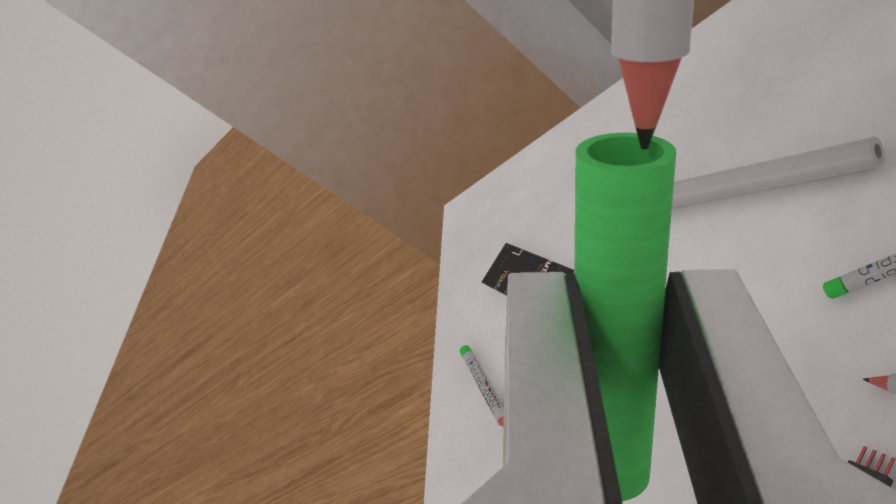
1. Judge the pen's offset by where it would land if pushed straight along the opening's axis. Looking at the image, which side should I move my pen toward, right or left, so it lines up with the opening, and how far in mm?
Left, 2.0 mm
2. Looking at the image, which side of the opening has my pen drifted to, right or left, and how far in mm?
Right, 2.0 mm
